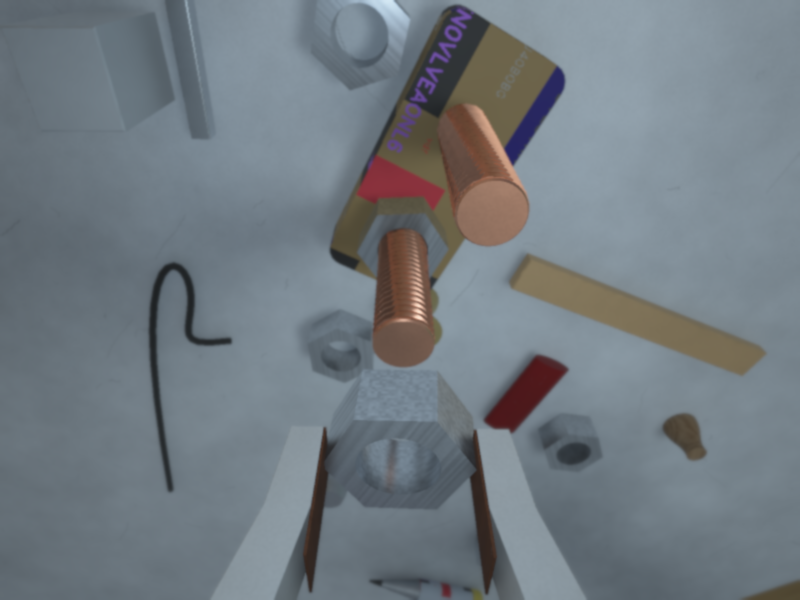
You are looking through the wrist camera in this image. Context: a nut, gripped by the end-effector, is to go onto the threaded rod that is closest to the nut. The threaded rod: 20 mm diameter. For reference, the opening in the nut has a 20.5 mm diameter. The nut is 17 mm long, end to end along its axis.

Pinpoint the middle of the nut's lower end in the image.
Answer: (402, 414)

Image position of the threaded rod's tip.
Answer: (403, 345)

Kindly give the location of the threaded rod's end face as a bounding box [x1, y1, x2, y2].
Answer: [374, 321, 432, 367]

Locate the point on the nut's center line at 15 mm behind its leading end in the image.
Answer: (398, 461)

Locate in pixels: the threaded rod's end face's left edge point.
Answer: (374, 345)

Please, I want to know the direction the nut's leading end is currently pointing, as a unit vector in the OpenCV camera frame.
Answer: [0.06, -0.56, 0.82]

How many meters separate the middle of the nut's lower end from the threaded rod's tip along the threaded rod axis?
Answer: 0.027 m

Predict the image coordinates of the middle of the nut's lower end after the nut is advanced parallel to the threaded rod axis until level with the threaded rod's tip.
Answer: (402, 349)

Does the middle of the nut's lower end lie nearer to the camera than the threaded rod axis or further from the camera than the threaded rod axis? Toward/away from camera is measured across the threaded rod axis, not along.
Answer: Further

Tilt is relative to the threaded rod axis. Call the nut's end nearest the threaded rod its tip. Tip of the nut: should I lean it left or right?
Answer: Left.

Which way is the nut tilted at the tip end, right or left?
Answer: Right
